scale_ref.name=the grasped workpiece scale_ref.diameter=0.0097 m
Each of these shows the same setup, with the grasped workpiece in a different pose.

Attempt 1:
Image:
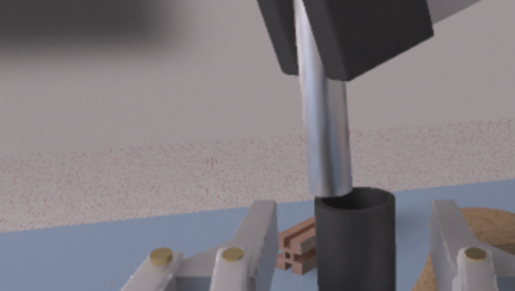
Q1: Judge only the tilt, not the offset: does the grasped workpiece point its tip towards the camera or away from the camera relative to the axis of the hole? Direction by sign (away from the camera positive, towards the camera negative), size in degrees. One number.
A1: 0.8

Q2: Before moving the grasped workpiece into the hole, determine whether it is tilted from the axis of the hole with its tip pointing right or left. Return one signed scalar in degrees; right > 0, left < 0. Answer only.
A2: 2.0

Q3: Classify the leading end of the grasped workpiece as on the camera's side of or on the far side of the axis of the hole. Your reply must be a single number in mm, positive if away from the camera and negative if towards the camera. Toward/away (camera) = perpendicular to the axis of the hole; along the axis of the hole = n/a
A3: -4
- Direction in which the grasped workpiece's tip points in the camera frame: [0.06, 0.97, 0.22]

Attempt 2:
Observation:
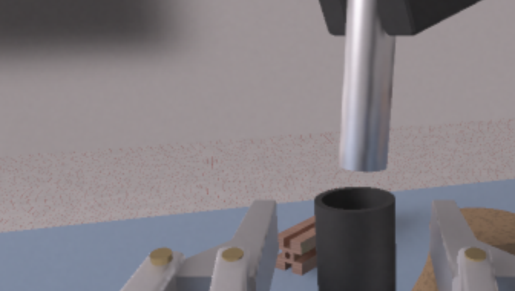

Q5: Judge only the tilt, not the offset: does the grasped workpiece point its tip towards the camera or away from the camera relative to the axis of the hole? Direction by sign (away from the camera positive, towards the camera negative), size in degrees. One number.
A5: -1.1

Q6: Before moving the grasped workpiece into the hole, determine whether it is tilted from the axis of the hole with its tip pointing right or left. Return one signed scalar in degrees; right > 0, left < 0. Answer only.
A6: -4.8

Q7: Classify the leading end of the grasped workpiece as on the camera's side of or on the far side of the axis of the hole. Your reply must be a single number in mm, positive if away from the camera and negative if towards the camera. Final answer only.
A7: -14
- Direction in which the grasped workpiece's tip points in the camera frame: [-0.06, 0.98, 0.18]

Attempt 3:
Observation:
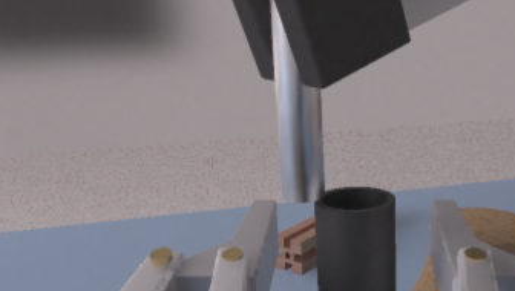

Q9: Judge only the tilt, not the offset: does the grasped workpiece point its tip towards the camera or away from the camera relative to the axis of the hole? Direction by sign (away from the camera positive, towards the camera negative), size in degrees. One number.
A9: 1.1

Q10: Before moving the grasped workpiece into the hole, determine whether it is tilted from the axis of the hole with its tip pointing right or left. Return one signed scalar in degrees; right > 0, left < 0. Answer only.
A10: 0.1

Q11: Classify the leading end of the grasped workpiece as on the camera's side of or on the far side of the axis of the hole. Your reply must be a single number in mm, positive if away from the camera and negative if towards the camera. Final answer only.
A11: -3
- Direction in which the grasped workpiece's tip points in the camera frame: [0.03, 0.98, 0.22]

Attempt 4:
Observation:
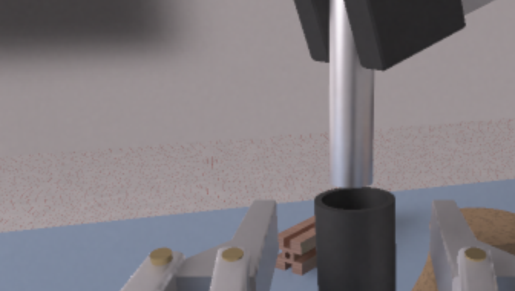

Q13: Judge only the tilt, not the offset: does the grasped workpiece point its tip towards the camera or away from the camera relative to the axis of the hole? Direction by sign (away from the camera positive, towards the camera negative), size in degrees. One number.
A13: -3.6

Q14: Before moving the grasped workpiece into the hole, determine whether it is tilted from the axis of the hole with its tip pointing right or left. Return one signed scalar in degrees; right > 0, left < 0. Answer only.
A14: -2.2

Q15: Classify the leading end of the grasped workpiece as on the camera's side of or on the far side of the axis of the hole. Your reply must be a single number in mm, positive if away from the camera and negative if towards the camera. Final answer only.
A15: -4
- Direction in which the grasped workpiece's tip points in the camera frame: [-0.01, 0.99, 0.14]

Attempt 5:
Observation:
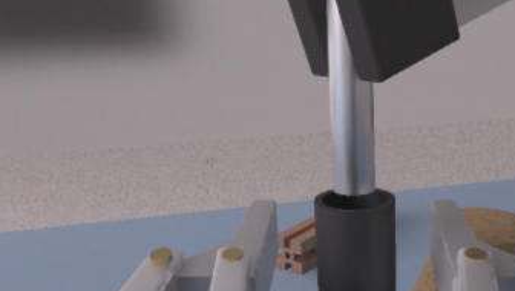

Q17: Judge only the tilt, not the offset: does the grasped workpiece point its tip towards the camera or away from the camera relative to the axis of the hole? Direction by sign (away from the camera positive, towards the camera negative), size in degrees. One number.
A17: 0.0

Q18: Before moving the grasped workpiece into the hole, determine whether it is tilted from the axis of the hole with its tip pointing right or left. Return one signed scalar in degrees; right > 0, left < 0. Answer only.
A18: 0.0

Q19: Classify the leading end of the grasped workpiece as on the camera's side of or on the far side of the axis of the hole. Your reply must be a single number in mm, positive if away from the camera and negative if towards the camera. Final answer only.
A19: 0
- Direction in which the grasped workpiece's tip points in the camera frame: [0.03, 0.98, 0.20]

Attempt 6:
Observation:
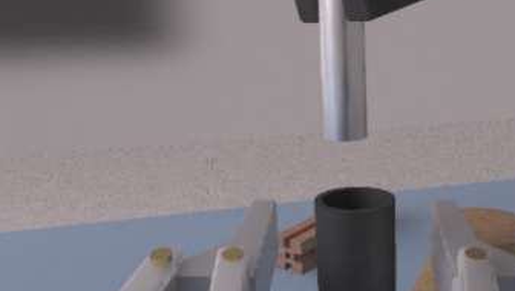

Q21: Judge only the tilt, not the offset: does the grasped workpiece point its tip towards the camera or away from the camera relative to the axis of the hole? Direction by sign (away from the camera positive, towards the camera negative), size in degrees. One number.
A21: 0.0

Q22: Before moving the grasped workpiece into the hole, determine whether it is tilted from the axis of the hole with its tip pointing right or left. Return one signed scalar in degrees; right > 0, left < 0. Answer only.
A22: 0.0

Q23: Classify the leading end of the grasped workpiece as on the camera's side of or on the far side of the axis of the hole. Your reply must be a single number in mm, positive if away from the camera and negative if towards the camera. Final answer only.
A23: -1
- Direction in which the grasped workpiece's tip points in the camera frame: [0.03, 0.98, 0.20]

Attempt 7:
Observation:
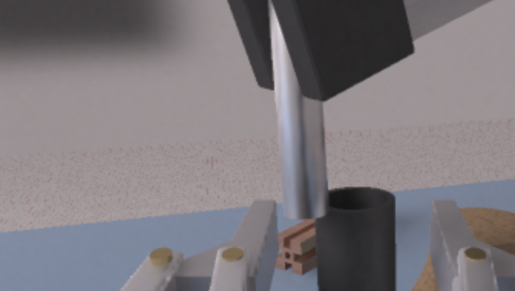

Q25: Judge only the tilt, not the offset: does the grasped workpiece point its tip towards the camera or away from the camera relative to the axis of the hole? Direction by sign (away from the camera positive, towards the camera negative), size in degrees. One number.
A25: -2.0

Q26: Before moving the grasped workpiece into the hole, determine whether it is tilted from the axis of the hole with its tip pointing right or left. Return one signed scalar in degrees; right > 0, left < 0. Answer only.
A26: 1.1

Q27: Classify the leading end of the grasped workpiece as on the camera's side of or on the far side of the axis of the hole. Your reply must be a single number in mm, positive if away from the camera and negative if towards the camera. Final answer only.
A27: -9
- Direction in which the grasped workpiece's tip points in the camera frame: [0.05, 0.98, 0.17]

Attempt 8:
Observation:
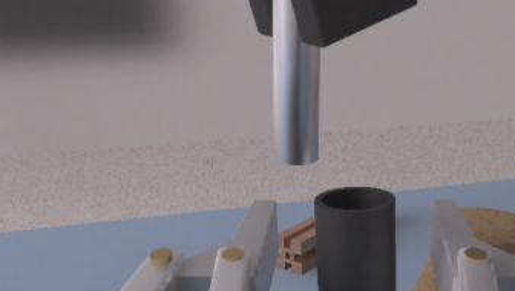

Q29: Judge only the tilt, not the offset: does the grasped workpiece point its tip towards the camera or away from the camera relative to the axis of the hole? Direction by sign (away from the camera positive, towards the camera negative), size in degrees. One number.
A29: 4.6

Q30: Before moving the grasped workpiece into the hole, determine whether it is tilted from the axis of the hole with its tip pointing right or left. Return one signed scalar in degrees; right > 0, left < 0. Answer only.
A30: -3.3

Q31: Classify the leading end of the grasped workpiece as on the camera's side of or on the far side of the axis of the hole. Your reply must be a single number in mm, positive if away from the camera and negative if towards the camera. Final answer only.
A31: -5
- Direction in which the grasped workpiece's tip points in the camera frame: [-0.04, 0.96, 0.27]
